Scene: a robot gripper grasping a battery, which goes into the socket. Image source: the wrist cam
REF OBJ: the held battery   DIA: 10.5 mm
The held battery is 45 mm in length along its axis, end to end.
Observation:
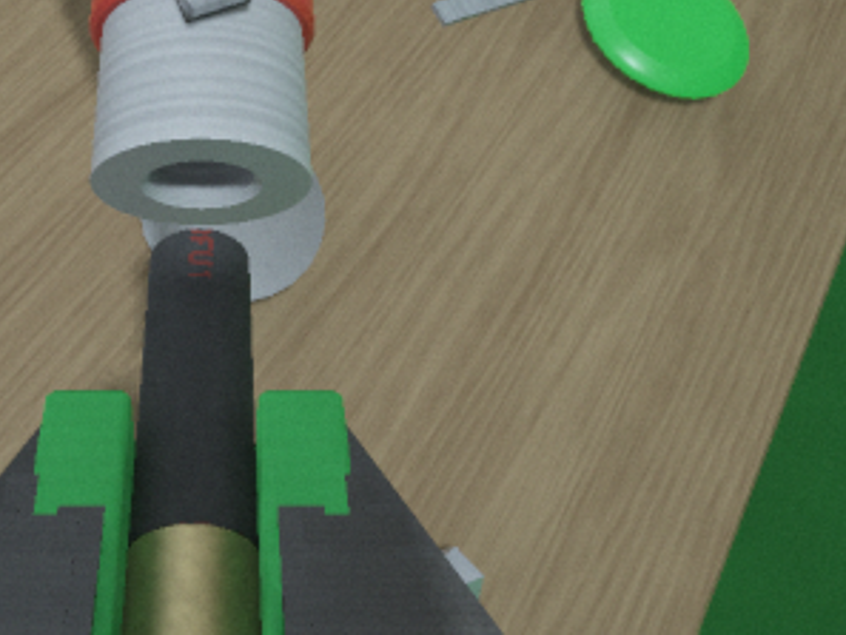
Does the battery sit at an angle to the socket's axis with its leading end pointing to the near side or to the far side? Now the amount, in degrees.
Far side, 21°

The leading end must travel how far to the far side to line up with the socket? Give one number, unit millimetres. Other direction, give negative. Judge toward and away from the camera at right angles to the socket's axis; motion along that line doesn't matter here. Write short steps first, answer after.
Leading end at (199, 259), socket at (201, 186)
Gap along the axis ≈ 6.4 mm
Pushed straight in, it lands at (200, 200)
Its miss has a component of 14.7 px to the far side
Scale that way ≈ 3.55 px/mm
Offset = 14.7 / 3.55 = 4.1 mm
So: -4.1

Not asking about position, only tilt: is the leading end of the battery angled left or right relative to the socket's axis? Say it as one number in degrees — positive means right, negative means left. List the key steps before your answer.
Leading end at (199, 259)
30 mm back along its center line: (192, 572)
If it were straight, that would be at (196, 607)
The difference has a component of 3.9 px left
At about 12.16 px/mm, that's 3.9 / 12.16 = 0.3 mm
Its back end leans asin(0.3 / 30) = 1° that way, so its leading end points right
So: +1

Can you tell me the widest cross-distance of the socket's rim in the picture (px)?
105 px

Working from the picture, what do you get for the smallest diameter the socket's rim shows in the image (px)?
41 px

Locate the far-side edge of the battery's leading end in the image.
(199, 290)

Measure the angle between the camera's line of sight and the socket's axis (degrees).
68°
